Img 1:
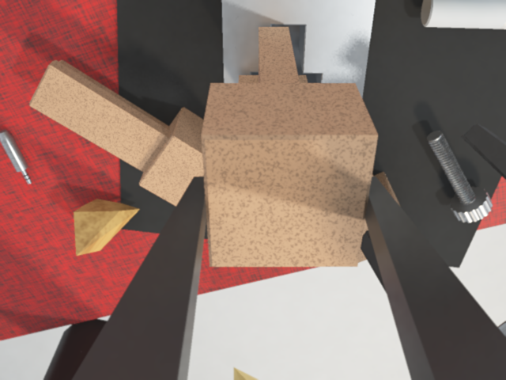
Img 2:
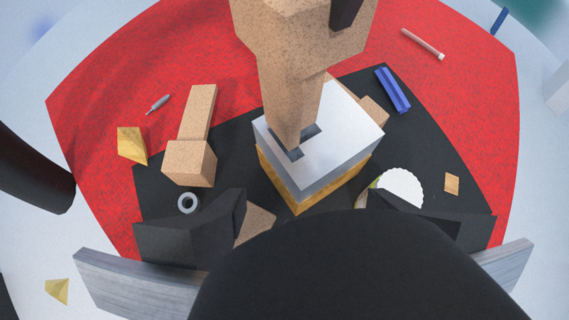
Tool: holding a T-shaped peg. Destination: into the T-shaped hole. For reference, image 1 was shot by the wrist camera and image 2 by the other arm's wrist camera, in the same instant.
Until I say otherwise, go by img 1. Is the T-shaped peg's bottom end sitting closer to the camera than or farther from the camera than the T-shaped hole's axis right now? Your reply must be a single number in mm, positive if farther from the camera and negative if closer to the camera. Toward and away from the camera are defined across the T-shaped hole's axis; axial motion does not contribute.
-1.8

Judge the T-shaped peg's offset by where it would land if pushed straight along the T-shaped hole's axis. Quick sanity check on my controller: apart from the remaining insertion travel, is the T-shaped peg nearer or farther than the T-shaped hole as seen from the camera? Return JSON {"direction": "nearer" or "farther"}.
{"direction": "nearer"}
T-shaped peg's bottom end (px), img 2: (294,125)
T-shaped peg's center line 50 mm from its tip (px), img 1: (276,102)
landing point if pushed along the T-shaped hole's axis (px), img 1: (272,59)
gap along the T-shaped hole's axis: 2.0 mm
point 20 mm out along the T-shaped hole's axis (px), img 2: (299,120)
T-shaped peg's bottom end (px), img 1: (272,60)
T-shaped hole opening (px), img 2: (298,134)
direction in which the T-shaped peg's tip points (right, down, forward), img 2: [0.02, 0.38, 0.92]
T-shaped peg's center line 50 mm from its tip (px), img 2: (296,86)
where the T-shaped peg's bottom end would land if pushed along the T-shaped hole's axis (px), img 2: (294,127)
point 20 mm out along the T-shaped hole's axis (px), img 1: (288,75)

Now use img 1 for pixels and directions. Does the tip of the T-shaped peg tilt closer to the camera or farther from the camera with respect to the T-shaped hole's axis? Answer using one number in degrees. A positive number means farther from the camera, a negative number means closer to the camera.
-1
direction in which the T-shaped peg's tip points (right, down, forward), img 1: [0.00, -0.56, 0.83]
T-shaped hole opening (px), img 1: (286,61)

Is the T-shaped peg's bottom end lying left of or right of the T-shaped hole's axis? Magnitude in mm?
left, 7.0 mm

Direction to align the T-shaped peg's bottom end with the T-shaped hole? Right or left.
right

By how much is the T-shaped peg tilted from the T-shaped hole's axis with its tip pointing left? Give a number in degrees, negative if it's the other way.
+1

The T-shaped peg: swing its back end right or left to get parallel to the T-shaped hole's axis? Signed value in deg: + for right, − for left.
-1

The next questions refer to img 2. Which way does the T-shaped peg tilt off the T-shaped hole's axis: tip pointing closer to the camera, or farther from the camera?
farther

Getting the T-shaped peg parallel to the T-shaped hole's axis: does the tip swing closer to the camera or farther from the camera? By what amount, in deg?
closer, 2°
